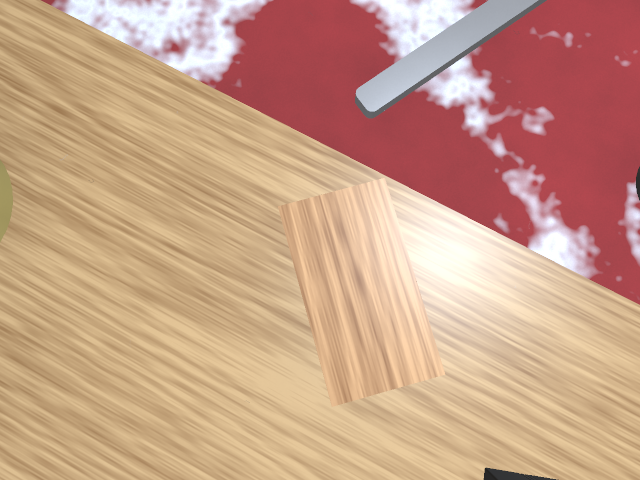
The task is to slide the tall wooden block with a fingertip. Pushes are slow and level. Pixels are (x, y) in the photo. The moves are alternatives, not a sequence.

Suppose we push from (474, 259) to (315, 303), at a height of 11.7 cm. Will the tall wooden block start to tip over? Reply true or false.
true

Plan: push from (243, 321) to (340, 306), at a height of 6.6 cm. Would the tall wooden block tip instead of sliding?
Yes.
